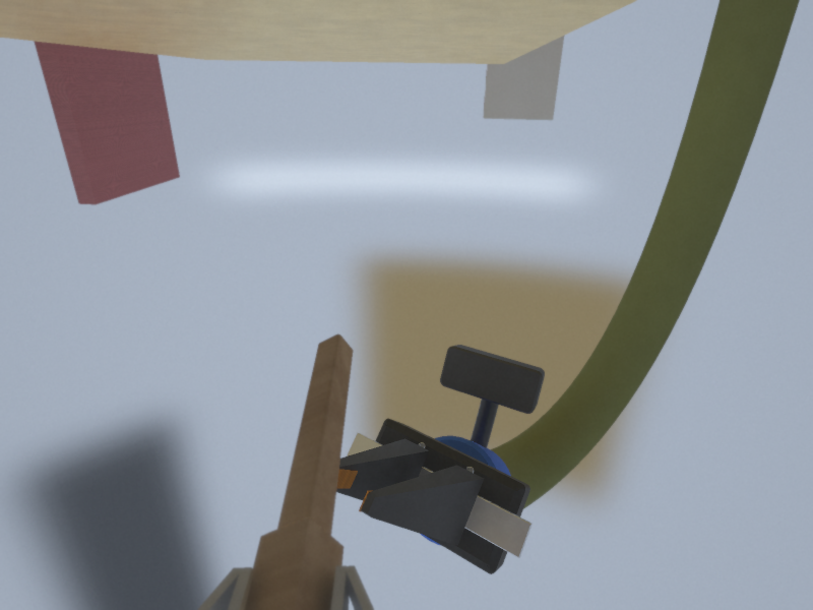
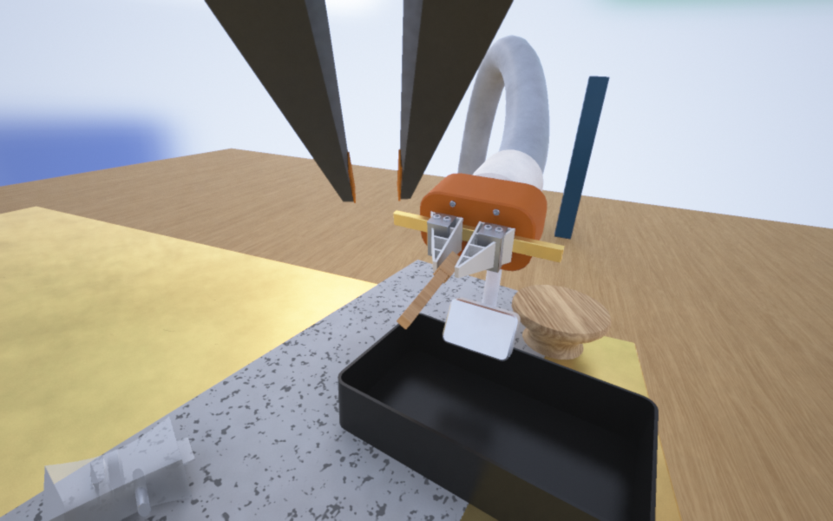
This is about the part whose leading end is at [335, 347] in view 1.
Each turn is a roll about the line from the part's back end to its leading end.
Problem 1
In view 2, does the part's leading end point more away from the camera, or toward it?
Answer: Toward
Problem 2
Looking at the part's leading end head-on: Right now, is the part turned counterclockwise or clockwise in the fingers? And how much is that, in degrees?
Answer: 31° clockwise
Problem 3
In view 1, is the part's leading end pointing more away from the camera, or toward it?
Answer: Away
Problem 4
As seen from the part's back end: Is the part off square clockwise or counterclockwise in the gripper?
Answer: Counterclockwise
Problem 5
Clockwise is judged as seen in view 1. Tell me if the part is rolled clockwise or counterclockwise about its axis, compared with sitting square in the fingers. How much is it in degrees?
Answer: 31° counterclockwise
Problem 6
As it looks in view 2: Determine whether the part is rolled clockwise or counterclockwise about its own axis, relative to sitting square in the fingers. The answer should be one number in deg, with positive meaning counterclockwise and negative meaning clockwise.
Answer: -31
